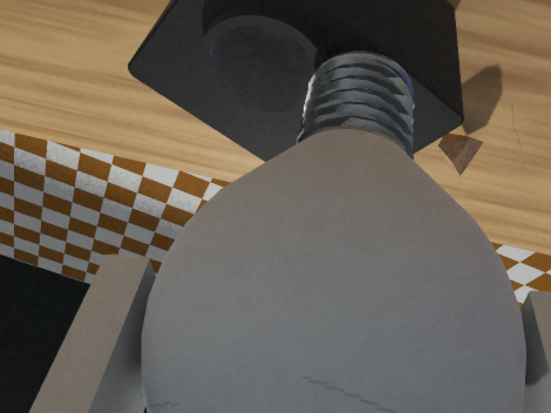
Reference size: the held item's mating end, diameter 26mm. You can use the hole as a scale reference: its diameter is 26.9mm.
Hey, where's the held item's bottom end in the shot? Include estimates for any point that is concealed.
(361,90)
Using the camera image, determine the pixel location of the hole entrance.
(261,72)
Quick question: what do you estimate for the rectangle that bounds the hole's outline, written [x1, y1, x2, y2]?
[209, 25, 315, 112]
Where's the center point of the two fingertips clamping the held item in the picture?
(333,305)
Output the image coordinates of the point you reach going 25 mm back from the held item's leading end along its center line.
(351,168)
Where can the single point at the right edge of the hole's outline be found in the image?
(314,85)
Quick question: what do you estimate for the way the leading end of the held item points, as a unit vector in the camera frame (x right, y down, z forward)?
[0.15, -0.72, 0.68]
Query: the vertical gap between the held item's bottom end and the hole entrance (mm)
1
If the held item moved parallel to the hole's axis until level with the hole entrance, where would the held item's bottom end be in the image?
(361,89)
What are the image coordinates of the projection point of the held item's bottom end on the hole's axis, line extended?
(261,73)
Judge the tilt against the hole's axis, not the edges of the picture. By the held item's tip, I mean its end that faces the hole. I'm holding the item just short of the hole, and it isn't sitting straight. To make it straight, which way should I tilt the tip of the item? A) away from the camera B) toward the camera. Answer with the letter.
A
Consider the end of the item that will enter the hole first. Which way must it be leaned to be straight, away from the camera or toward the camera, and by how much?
Away from the camera, 2°
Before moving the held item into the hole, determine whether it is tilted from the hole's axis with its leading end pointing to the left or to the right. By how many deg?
0°
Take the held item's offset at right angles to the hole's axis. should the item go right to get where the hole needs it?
no
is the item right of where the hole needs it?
yes
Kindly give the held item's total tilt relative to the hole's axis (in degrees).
2
